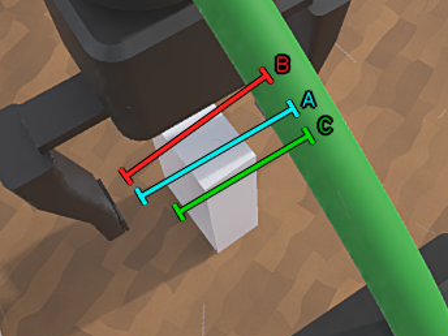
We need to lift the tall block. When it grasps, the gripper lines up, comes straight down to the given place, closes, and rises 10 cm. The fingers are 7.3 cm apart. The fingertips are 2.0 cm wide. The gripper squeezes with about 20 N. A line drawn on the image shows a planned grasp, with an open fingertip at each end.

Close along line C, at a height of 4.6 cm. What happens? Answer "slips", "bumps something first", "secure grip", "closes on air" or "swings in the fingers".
secure grip
